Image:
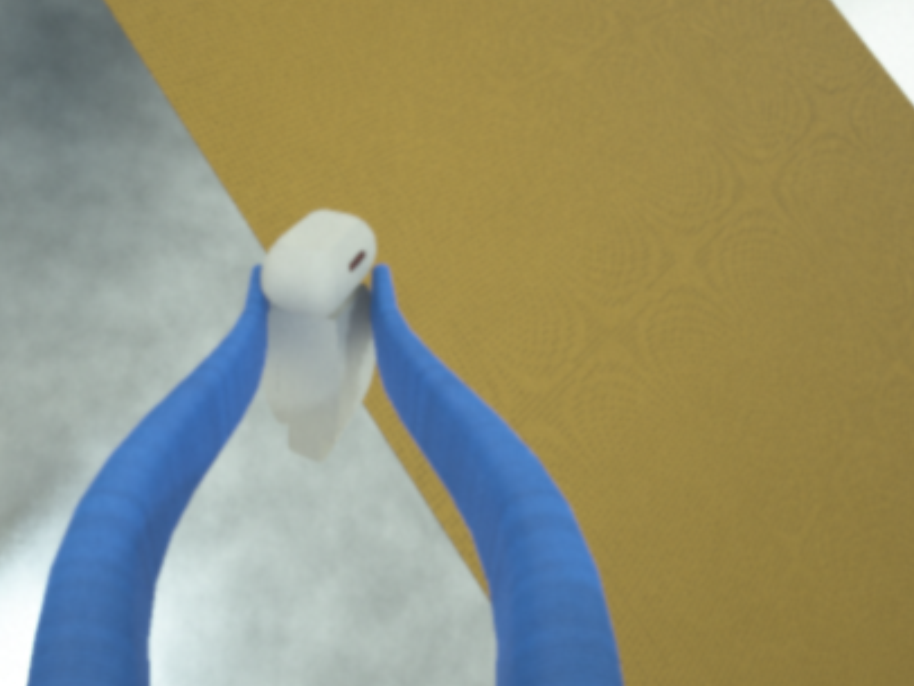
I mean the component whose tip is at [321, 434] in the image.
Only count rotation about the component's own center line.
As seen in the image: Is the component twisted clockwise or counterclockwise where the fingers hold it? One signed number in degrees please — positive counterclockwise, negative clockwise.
-27
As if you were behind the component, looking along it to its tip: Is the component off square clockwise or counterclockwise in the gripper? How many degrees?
clockwise, 27 degrees
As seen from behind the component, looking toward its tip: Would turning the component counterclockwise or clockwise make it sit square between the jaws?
counterclockwise
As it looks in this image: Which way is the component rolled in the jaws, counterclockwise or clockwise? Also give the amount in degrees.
clockwise, 27 degrees
